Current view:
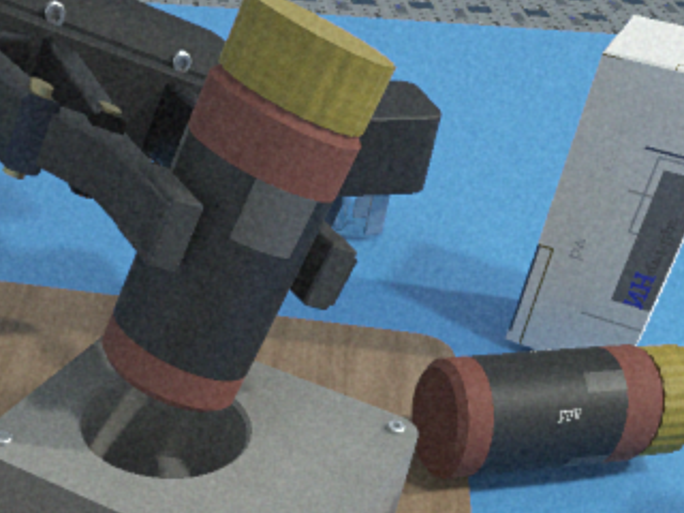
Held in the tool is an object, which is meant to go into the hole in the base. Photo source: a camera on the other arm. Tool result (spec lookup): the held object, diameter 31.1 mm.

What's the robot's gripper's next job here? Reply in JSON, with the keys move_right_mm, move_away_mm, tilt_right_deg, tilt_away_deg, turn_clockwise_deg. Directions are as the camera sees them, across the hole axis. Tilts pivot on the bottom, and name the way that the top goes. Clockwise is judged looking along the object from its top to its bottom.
{"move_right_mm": 0.5, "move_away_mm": -3.3, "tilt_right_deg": -19, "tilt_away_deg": -9, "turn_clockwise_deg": 0}
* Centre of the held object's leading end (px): [165, 375]
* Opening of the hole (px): [164, 422]
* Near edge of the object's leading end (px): [166, 404]
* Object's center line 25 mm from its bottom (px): [214, 268]
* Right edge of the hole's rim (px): [247, 429]
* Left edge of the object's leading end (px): [107, 351]
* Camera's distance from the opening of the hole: 24.4 cm
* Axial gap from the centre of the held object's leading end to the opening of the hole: 10 mm
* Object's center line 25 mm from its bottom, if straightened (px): [173, 266]
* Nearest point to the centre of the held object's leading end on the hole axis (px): [167, 384]
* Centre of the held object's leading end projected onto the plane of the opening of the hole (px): [162, 413]
